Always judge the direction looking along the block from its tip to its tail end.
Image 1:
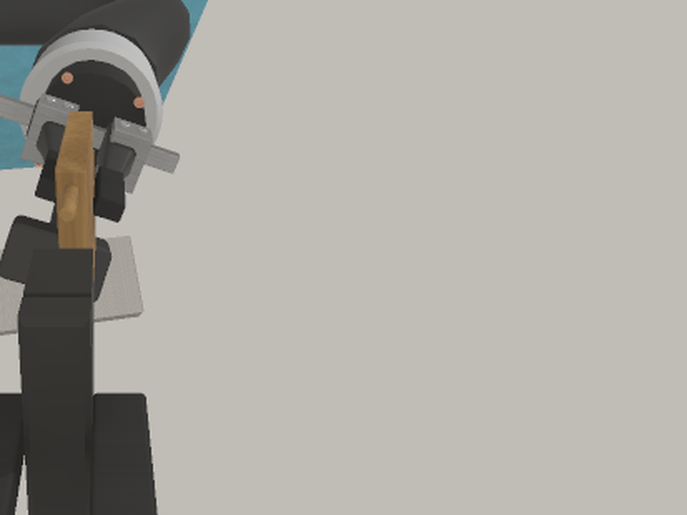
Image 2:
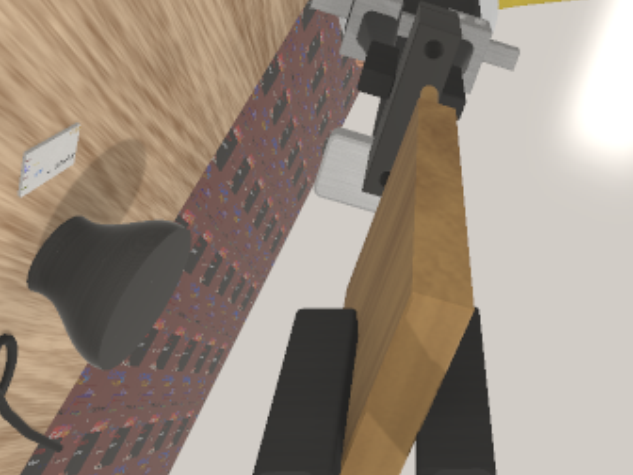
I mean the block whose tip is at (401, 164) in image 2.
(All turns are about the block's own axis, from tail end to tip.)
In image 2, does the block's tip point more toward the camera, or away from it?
Away
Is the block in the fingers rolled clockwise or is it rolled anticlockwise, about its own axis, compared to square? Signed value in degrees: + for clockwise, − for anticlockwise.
-20
